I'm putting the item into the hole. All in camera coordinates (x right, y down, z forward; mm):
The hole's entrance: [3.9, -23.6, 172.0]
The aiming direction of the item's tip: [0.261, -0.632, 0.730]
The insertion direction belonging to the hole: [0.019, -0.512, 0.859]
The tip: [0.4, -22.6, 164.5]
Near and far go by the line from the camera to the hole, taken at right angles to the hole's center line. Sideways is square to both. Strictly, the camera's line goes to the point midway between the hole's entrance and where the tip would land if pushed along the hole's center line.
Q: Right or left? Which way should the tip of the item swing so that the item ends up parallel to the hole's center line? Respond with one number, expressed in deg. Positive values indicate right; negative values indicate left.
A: -14

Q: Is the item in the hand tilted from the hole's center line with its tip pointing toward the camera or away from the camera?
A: toward

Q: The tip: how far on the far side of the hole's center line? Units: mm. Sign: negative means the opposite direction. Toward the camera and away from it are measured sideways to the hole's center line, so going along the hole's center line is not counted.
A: -2.9

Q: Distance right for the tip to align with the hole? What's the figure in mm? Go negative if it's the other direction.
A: 3.3
